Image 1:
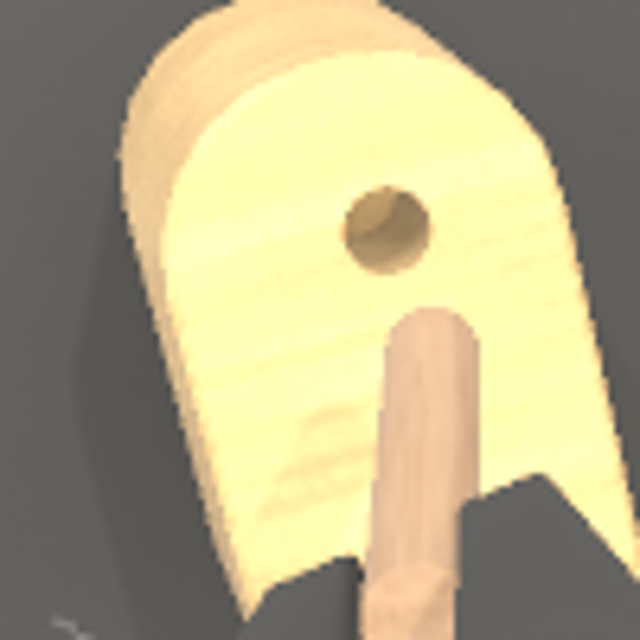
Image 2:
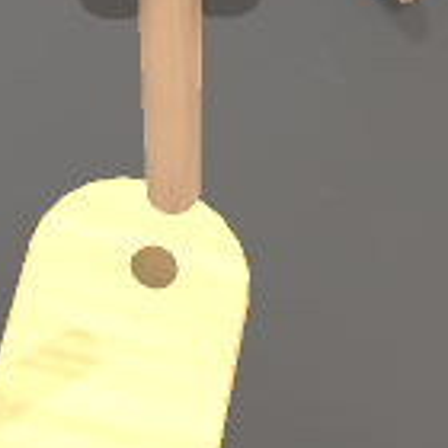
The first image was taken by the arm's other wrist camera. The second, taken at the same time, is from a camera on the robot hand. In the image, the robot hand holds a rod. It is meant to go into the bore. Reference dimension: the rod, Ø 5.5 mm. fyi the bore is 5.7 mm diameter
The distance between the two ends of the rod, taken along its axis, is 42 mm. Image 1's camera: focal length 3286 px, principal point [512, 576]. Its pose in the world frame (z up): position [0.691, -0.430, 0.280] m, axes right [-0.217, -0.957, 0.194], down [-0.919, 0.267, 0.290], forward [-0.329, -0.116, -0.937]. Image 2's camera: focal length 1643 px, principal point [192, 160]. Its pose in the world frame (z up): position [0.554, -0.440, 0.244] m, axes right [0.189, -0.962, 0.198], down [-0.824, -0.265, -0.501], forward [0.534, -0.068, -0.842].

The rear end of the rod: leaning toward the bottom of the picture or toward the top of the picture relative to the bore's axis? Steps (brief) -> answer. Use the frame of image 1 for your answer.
Leading end at [432, 351]
30 mm back along its center line: [424, 532]
If it were straight, that would be at [538, 490]
The difference has a component of 38.2 px toward the bottom of the picture
At about 19.72 px/mm, that's 38.2 / 19.72 = 1.9 mm
Its rear end leans asin(1.9 / 30) = 4° that way, so its leading end points toward the top of the picture
Answer: Down
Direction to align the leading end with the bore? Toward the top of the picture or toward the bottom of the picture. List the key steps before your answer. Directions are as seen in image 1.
Leading end at [432, 351], bore at [387, 231]
Gap along the axis ≈ 21.5 mm
Pushed straight in, it lands at [374, 275]
Its miss has a component of 43.8 px toward the bottom of the picture
Scale that way ≈ 15.55 px/mm
Offset = 43.8 / 15.55 = 2.8 mm
Answer: Up
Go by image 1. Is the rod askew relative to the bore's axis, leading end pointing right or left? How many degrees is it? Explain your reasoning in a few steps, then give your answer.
Leading end at [432, 351]
30 mm back along its center line: [424, 532]
If it were straight, that would be at [538, 490]
The difference has a component of 112.2 px left
At about 20.19 px/mm, that's 112.2 / 20.19 = 5.6 mm
Its rear end leans asin(5.6 / 30) = 11° that way, so its leading end points right
Answer: Right, 11 degrees
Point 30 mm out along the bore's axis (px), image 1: [474, 336]
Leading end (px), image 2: [173, 191]
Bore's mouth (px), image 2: [154, 266]
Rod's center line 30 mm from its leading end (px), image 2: [170, 17]
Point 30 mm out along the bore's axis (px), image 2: [208, 132]
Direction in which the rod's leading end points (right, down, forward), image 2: [0.00, 0.52, 0.85]
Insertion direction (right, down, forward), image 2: [-0.20, 0.50, 0.84]
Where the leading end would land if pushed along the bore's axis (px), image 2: [137, 282]
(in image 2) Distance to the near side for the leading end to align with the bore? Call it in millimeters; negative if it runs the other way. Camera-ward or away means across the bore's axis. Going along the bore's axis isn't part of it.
-2.7
